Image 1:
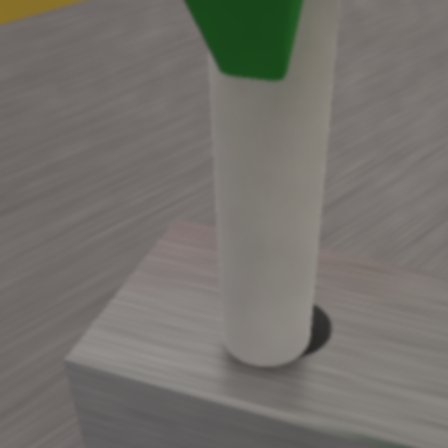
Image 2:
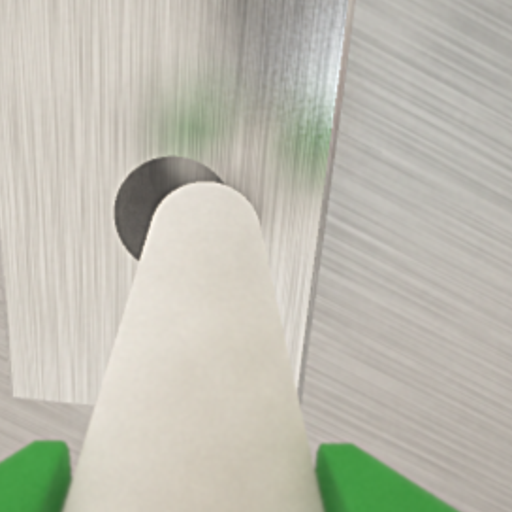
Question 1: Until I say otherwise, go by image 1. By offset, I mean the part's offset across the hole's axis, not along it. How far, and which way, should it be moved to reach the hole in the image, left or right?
4.5 mm right
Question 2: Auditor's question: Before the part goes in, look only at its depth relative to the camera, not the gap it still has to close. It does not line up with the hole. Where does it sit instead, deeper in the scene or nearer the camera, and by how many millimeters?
Nearer the camera, 5.6 mm
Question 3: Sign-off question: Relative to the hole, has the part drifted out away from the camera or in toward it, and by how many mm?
In toward the camera, 5.6 mm
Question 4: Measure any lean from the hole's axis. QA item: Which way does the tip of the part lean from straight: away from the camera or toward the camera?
The tip leans 4° away from the camera.
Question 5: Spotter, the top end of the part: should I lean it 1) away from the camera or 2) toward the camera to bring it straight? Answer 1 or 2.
1
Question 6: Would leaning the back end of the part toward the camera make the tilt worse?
Yes
